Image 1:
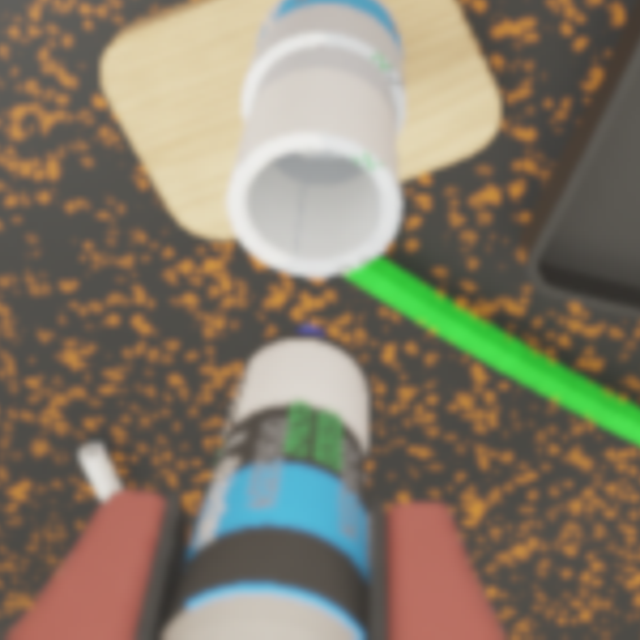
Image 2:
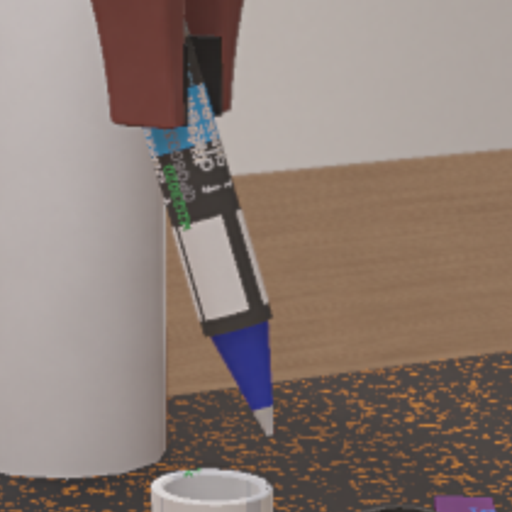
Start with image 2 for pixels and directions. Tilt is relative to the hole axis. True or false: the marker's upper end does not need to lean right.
false
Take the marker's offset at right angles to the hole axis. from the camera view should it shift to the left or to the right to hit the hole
to the left
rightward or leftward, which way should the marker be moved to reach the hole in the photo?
leftward
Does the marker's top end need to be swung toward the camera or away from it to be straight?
The top end needs to be swung toward the camera.
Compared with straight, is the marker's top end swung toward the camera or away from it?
The top end is swung away from the camera.
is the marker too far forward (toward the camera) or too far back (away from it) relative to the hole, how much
too far forward, 6.5 mm
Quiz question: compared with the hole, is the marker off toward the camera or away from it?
Toward it
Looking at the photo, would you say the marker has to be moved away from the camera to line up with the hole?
Yes
